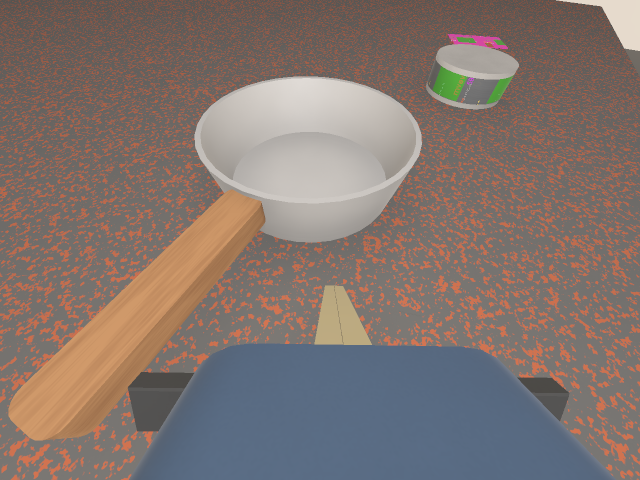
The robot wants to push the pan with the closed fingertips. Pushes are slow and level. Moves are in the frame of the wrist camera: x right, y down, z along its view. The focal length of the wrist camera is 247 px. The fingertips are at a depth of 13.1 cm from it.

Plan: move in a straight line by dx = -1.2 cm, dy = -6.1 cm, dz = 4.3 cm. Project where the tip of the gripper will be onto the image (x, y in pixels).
(313, 193)

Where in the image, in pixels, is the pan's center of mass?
(305, 166)

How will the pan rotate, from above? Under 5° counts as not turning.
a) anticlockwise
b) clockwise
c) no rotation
c
